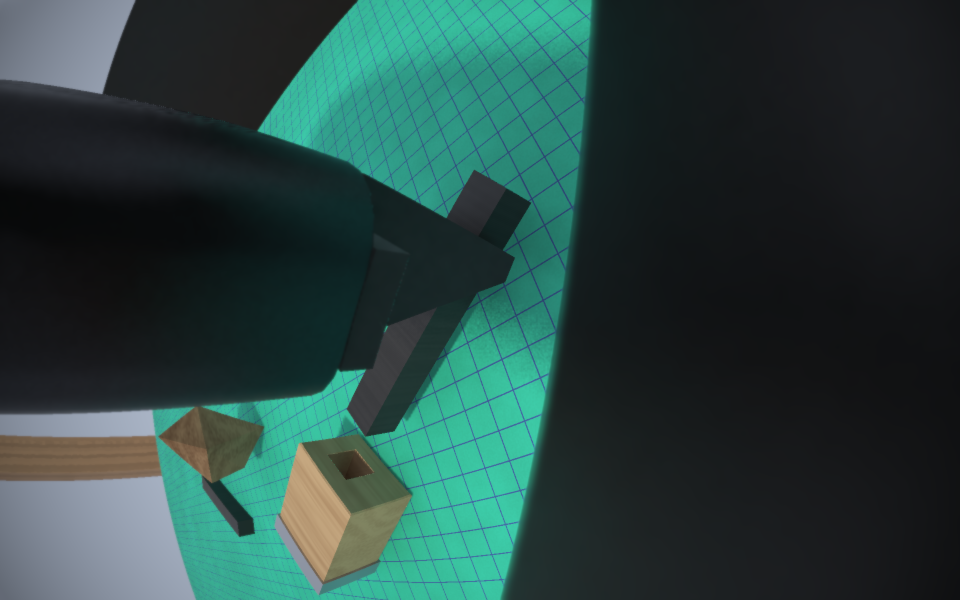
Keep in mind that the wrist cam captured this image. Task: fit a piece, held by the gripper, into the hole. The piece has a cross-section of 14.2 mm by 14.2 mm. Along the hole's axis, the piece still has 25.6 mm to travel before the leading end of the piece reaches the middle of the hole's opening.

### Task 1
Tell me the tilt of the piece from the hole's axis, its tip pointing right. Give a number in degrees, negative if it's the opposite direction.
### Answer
-4.9
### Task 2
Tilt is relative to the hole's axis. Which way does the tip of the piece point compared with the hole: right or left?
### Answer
Left
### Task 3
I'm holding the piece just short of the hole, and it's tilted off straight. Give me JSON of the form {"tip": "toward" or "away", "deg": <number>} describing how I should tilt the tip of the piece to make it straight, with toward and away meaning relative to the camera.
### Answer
{"tip": "toward", "deg": 4.7}
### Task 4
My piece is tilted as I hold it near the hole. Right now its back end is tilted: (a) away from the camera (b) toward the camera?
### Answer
b
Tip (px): (370, 420)
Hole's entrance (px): (351, 463)
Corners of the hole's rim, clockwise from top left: (327, 454), (355, 449), (374, 472), (346, 479)
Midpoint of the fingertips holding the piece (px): (478, 253)
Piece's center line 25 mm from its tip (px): (397, 371)
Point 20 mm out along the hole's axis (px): (364, 428)
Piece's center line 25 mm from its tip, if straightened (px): (392, 366)
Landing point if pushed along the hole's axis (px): (352, 467)
